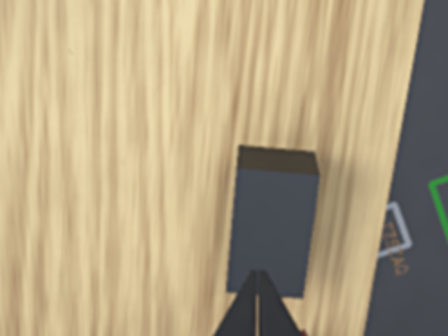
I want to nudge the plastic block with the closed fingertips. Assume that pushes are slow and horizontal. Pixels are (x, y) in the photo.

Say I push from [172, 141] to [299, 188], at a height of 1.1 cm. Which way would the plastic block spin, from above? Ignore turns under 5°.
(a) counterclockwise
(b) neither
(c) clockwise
c
